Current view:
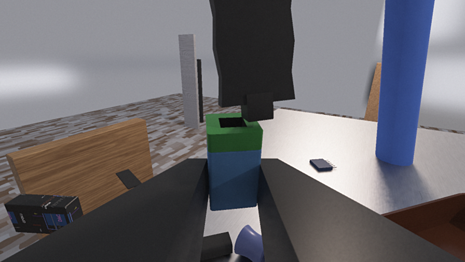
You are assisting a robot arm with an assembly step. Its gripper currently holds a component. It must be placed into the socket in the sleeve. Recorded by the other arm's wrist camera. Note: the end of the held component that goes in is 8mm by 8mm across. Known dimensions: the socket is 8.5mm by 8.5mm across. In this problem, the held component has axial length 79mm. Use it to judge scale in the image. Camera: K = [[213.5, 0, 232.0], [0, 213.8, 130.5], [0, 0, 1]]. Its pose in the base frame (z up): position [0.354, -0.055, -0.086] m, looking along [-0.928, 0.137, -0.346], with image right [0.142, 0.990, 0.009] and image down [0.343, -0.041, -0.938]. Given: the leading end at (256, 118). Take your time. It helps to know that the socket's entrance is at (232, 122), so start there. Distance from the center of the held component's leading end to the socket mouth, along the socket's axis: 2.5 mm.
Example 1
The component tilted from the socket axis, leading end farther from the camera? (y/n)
No
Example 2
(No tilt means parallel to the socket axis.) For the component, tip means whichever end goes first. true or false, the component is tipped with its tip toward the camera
true
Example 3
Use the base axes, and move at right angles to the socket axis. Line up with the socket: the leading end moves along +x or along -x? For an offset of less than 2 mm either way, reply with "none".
-x
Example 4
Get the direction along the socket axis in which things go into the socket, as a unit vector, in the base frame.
[-0.08, 0.01, -1.00]
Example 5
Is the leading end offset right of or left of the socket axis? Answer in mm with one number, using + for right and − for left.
7.9
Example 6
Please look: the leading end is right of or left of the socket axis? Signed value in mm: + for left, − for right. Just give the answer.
-7.9
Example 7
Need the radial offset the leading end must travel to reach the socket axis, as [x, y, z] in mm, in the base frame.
[-3.9, -7.3, 0.3]
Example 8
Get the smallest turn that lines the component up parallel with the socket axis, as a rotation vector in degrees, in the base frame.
[-4, 11, 0]
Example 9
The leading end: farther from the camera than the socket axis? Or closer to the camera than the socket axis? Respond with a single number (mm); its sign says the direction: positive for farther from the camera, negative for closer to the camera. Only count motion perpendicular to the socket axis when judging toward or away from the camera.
-2.3
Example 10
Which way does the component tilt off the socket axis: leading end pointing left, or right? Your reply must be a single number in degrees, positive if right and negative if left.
6.4
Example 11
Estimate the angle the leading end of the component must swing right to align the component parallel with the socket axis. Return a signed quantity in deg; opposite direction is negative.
-6.4
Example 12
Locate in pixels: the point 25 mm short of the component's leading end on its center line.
(252, 32)
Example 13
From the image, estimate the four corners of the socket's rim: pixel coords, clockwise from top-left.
(218, 117), (242, 116), (247, 126), (220, 127)
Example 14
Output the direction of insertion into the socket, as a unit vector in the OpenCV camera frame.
[-0.02, 0.91, 0.42]
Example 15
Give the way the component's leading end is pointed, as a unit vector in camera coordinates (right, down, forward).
[0.09, 0.96, 0.26]
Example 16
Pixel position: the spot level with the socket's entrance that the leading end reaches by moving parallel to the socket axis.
(256, 125)
